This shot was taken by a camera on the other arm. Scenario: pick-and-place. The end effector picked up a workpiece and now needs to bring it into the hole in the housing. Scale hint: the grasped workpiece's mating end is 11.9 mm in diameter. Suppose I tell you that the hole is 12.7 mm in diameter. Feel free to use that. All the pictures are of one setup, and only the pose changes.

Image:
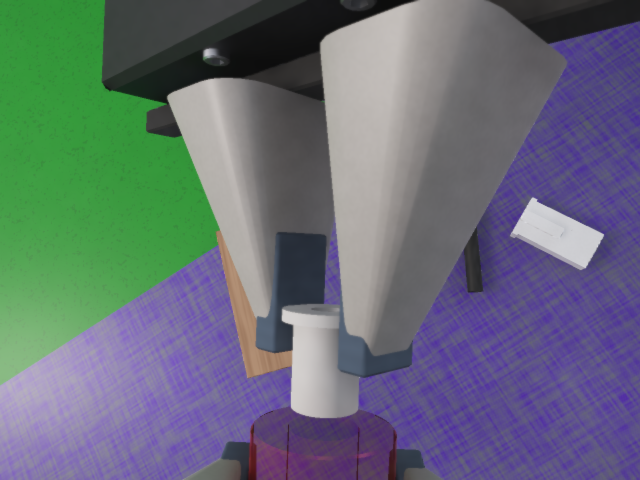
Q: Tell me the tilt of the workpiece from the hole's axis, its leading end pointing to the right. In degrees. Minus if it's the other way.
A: 0
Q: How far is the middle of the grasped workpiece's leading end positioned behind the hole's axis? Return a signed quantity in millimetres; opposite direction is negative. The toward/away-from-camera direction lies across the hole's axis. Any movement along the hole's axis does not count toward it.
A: 0.0
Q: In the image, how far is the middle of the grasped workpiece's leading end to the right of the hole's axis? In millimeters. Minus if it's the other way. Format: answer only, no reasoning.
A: 0.0
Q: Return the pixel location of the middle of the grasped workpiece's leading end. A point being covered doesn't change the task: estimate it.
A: [324, 406]
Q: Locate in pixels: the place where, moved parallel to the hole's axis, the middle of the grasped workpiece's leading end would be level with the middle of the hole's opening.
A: [323, 426]
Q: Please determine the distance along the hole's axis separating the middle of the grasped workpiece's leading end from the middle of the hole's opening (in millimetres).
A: 3.6

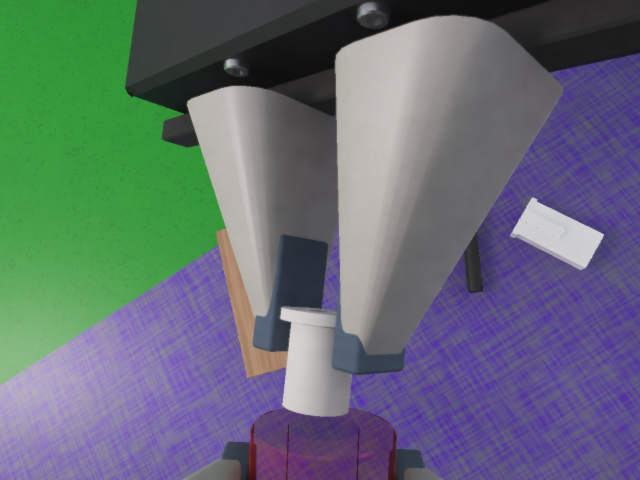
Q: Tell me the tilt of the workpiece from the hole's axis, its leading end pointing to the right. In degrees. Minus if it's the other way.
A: -4
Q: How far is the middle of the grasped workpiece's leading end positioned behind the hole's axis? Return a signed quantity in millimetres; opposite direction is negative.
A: 1.7
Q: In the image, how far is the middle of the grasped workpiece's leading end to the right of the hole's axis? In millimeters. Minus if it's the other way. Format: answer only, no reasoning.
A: -1.6
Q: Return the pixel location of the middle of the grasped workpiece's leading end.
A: [315, 407]
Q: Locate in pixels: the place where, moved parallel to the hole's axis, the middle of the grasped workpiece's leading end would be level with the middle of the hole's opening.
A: [314, 423]
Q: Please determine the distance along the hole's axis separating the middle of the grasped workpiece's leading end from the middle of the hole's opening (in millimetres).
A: 2.9
